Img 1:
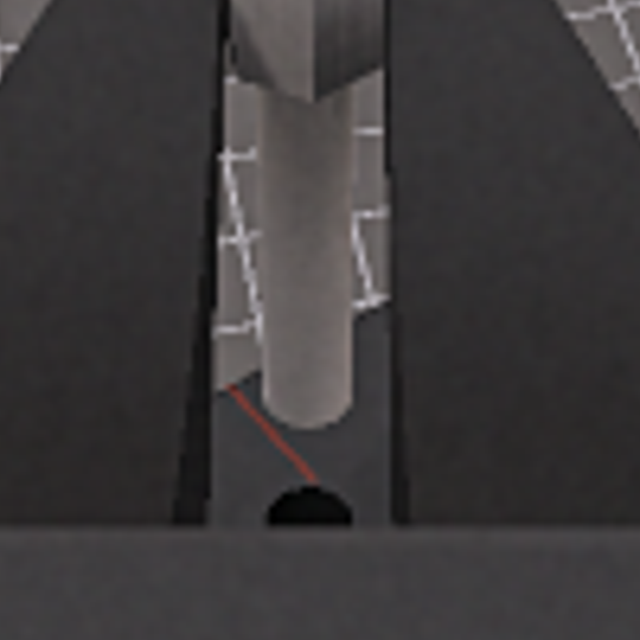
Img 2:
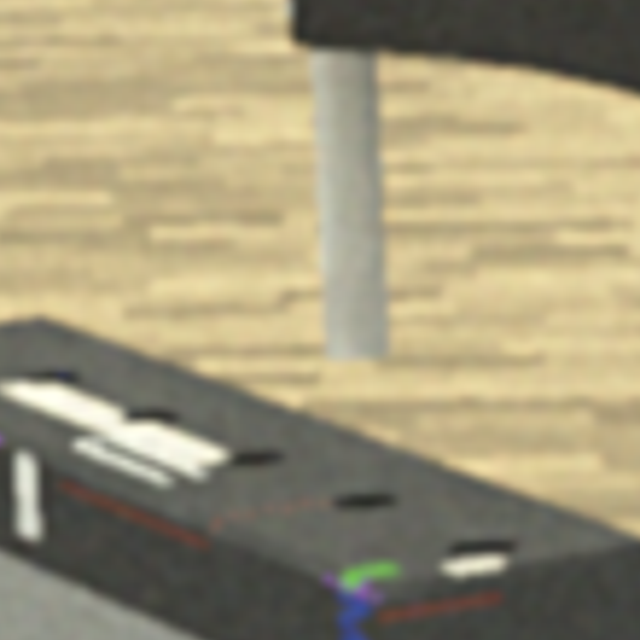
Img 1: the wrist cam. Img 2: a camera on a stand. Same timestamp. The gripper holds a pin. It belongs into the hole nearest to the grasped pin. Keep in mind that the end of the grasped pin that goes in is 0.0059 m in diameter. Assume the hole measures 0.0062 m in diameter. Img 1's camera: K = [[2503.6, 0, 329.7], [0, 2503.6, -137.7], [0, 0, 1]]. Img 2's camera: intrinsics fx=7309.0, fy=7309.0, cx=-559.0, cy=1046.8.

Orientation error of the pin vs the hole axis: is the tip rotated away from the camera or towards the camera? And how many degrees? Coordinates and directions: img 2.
Towards, 0.1°
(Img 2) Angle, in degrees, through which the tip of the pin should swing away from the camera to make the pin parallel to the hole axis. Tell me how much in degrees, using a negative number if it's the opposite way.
0.1
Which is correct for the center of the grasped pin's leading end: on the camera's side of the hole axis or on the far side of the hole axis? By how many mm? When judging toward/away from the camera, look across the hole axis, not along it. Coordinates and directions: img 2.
0.0 mm
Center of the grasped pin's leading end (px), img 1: (307, 393)
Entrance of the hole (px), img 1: (308, 522)
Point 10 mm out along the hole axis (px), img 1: (307, 428)
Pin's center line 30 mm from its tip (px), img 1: (304, 54)
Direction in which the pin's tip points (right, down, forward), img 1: [0.00, 0.79, 0.61]
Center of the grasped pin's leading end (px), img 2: (358, 354)
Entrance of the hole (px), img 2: (364, 501)
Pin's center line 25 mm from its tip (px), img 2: (345, 79)
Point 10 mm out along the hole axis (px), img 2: (359, 393)
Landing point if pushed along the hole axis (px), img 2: (365, 501)
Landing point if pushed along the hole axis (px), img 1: (308, 523)
